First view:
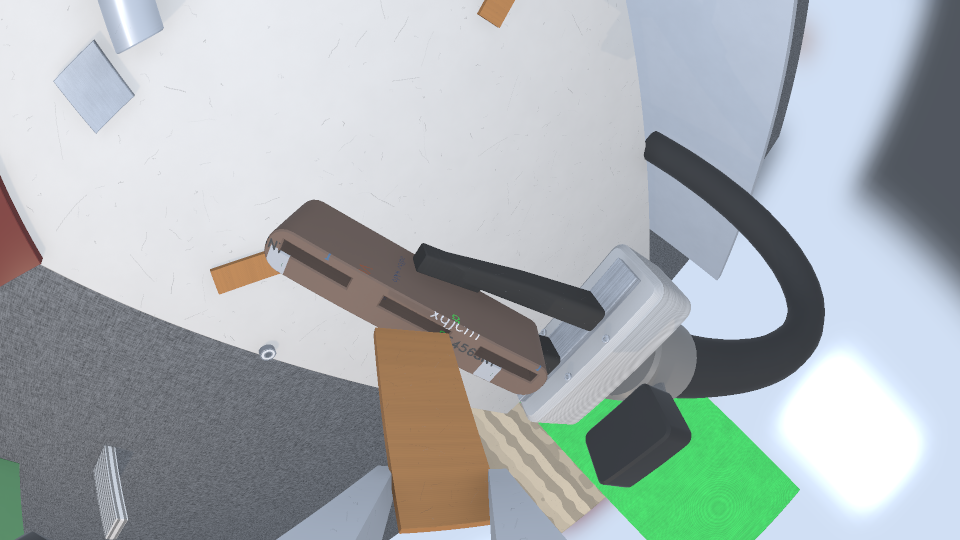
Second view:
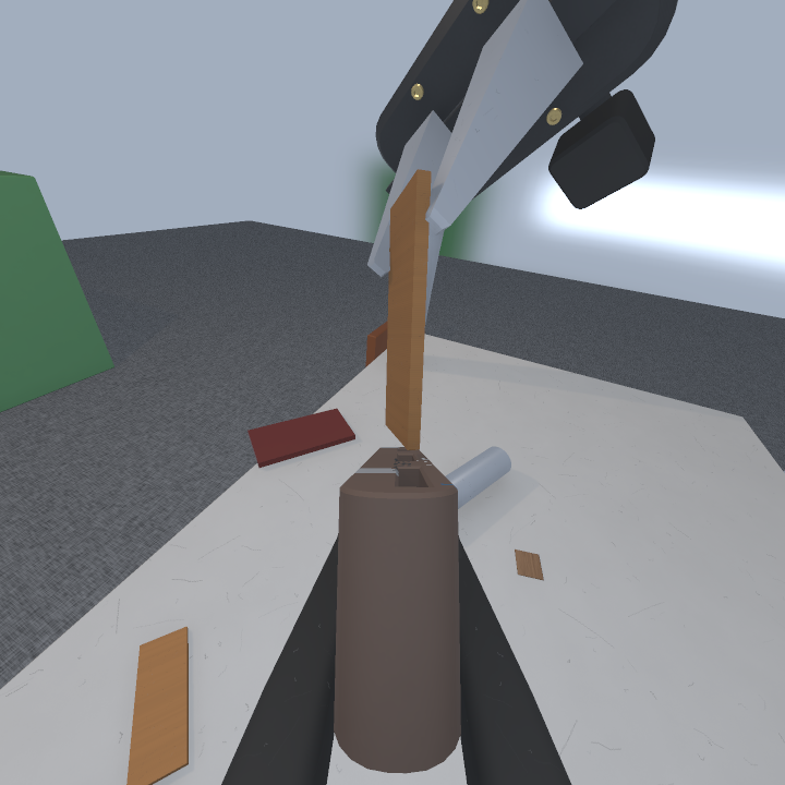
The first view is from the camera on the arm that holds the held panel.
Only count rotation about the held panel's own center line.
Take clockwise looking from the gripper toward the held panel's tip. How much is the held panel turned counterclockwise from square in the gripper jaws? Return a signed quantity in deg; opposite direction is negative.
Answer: -18.4
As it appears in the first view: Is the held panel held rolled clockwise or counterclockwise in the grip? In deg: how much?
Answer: 18.4° clockwise
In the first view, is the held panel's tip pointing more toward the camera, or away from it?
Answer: away
